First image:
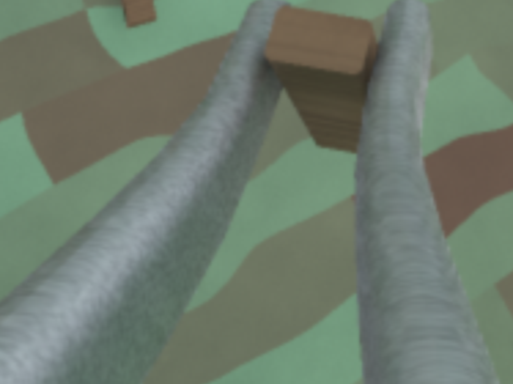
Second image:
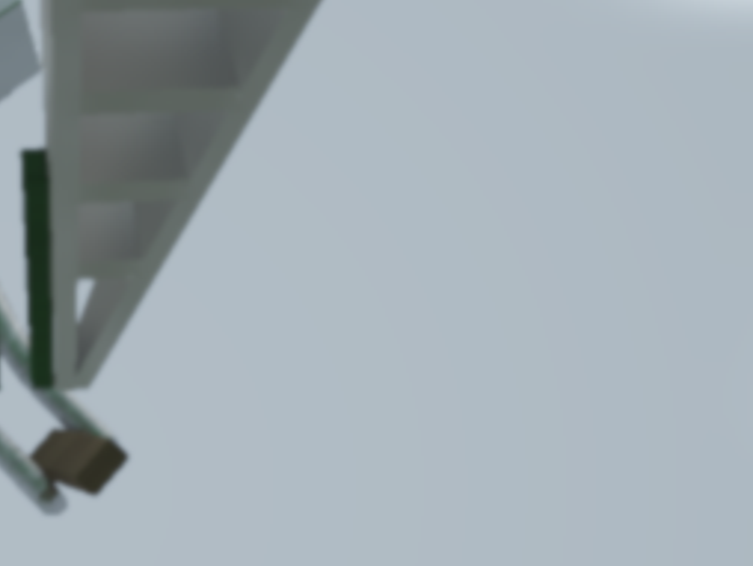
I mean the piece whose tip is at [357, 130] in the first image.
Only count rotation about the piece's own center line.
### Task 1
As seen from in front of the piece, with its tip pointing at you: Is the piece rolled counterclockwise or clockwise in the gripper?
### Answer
Counterclockwise

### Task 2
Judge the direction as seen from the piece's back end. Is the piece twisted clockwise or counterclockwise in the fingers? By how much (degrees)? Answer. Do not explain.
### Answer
9.6° clockwise

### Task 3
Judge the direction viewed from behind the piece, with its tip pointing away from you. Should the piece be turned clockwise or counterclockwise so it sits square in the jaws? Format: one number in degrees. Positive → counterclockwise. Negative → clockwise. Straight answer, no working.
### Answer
+9.6
